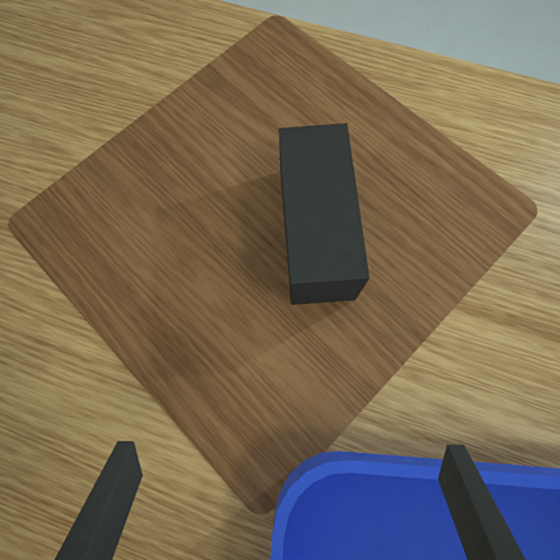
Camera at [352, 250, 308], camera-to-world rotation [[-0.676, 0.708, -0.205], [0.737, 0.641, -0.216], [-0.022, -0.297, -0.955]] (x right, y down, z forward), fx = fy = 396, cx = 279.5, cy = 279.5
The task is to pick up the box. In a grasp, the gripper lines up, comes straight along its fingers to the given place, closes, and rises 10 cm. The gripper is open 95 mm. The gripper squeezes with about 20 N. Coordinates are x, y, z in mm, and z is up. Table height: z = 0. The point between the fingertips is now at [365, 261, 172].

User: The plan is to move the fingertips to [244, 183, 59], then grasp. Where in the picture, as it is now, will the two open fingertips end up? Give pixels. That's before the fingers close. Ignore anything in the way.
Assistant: [253, 214] and [391, 214]

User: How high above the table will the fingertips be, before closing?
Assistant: 59 mm

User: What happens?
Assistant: It's held firmly, and lifts cleanly.
